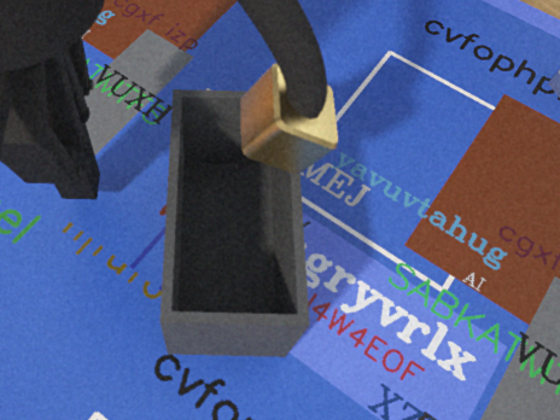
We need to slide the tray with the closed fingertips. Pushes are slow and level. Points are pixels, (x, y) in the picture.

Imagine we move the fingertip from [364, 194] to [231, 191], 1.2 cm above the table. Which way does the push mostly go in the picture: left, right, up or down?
left

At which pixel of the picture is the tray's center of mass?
[229, 229]

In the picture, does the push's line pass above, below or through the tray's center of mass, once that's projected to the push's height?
Above it

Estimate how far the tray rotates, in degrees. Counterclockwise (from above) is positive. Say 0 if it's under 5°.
22
